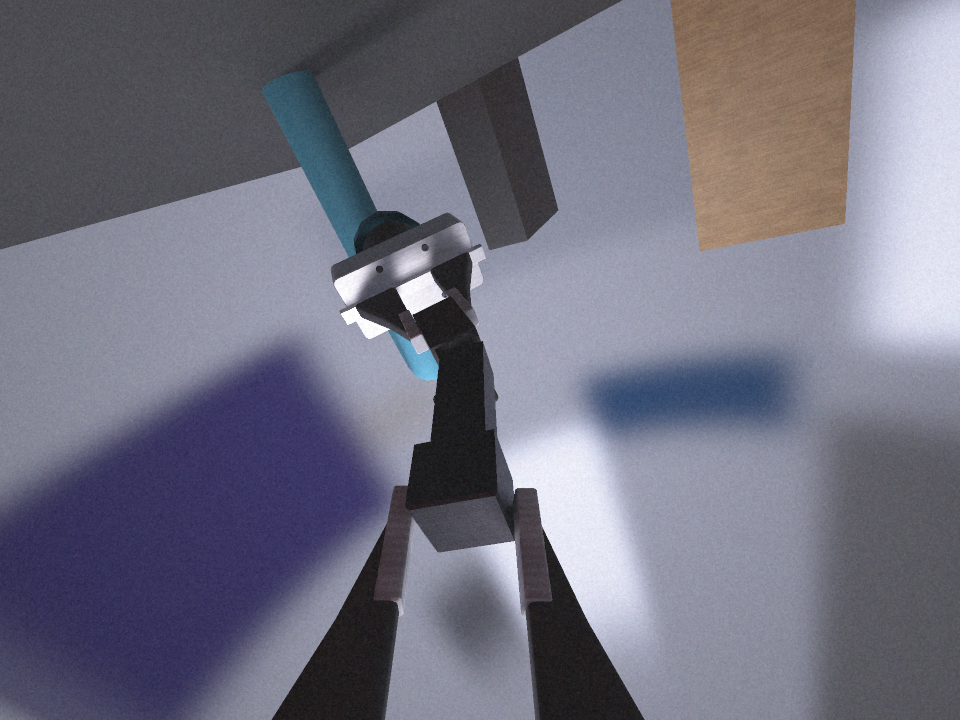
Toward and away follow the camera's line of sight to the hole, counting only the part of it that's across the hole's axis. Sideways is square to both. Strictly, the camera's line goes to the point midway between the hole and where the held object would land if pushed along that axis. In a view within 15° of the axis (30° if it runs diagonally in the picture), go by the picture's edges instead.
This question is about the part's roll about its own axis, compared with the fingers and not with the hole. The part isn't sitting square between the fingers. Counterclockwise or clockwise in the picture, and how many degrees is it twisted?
Counterclockwise, 18°

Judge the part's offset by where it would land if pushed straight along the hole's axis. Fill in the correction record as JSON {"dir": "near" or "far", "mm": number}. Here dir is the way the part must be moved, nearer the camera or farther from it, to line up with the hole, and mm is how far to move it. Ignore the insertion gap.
{"dir": "far", "mm": 5}

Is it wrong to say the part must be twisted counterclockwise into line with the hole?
No

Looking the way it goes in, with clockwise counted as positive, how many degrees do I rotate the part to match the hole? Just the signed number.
-3

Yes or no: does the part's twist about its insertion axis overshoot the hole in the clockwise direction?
Yes

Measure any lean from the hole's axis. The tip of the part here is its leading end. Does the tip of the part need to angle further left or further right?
Further left

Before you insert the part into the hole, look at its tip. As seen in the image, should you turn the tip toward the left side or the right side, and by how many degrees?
The left side, 20 degrees

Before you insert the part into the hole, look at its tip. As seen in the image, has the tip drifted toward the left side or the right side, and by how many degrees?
The right side, 20 degrees
